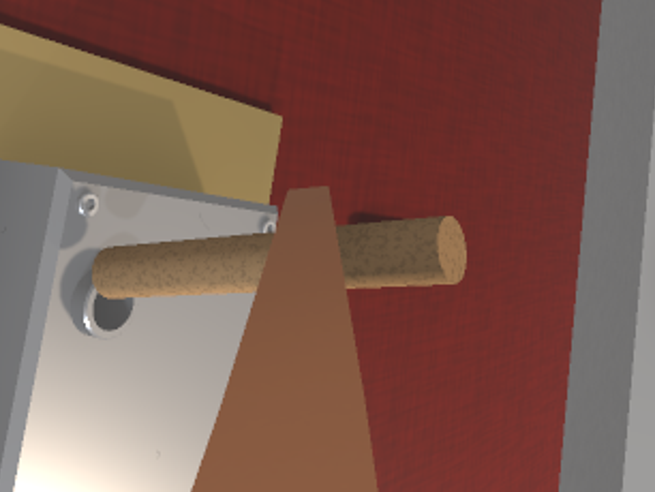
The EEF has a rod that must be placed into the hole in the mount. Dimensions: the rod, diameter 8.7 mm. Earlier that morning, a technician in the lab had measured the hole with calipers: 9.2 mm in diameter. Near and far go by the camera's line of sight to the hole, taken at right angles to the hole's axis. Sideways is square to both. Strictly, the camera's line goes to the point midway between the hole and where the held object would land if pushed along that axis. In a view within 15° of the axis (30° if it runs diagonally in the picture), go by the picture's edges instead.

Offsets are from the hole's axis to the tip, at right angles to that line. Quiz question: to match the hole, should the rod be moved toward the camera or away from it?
Away from it
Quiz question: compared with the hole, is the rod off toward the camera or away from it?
Toward it
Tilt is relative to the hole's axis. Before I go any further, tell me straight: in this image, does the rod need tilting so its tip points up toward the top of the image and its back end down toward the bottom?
Yes
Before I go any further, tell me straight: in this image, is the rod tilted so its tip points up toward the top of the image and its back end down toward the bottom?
No
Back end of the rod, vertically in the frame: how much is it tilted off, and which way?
12°, up
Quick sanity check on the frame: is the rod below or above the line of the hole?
Above
